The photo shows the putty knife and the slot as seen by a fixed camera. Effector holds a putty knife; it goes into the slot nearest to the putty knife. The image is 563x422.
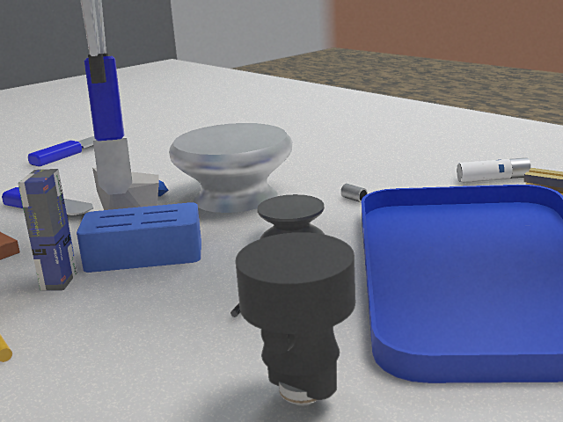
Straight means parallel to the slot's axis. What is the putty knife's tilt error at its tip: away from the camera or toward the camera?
The tip is off by 8° toward the camera.
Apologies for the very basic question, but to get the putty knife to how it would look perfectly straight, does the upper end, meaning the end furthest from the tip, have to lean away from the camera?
No
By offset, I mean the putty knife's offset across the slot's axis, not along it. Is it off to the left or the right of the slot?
right
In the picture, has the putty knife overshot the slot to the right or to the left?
It has overshot to the right.
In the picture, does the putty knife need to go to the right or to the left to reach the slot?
It needs to go to the left.
